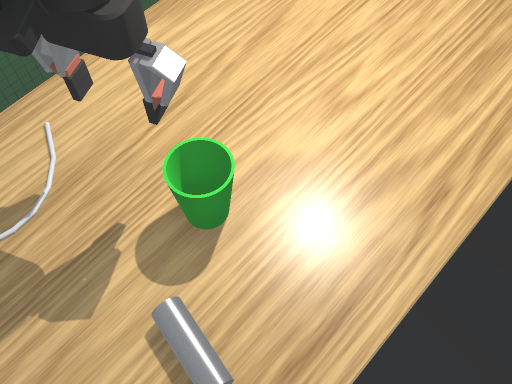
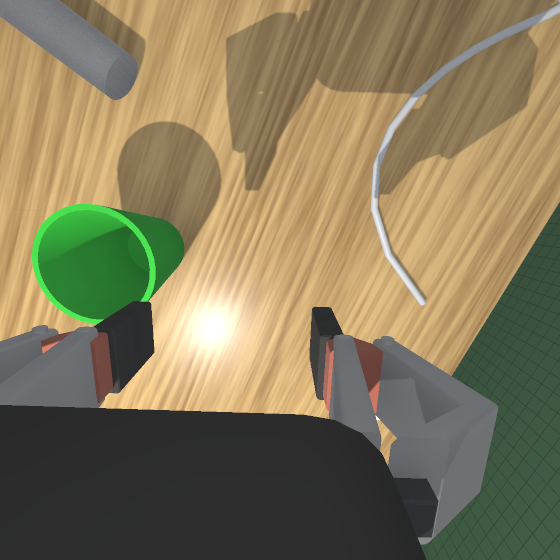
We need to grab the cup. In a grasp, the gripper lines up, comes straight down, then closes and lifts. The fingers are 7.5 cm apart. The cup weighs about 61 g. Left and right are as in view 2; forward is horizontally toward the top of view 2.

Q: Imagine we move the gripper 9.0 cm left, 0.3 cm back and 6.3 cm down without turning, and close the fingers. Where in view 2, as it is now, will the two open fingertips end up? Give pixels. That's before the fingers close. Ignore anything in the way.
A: (59, 296) and (170, 299)

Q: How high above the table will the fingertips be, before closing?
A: 7.0 cm

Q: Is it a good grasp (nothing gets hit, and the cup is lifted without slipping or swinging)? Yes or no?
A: Yes

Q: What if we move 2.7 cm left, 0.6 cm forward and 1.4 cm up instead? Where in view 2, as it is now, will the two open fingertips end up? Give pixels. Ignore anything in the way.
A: (76, 327) and (250, 333)

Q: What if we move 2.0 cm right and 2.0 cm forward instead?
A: (192, 286) and (355, 291)

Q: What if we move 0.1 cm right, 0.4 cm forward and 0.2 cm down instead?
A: (157, 319) and (312, 324)

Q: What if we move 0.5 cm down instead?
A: (157, 323) and (309, 328)

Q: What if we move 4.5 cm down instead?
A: (183, 299) and (304, 303)

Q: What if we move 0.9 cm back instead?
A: (155, 346) and (310, 350)

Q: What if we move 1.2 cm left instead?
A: (128, 327) and (285, 332)
